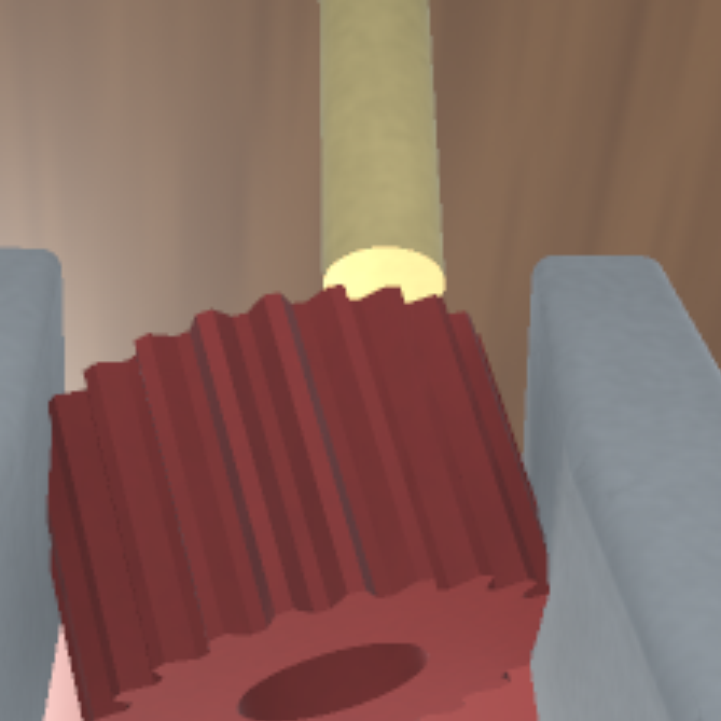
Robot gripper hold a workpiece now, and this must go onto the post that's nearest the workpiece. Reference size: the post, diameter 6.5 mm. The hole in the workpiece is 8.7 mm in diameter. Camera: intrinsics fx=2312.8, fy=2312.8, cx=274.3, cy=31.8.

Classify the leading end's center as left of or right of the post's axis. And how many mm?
left, 6.4 mm
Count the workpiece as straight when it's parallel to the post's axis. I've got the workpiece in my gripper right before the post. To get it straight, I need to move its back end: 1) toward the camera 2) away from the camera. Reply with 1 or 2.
1
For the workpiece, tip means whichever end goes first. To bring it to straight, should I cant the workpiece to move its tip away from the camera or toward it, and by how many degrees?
Tip away from the camera, 11°
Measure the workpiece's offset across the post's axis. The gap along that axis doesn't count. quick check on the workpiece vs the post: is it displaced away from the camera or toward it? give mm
toward the camera, 7.6 mm
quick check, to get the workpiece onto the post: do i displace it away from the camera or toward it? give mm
away from the camera, 7.6 mm
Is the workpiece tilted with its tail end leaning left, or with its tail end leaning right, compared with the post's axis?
right
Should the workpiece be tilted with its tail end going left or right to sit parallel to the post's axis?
left
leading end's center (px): x=256, y=403
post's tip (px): x=383, y=285
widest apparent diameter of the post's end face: 122 px
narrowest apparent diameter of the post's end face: 74 px
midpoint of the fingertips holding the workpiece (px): x=294, y=426
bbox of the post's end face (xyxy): [322, 247, 444, 321]
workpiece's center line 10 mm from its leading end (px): x=311, y=604
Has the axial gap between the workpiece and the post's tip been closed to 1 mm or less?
no
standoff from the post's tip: 12.7 mm
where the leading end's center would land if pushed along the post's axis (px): x=258, y=195
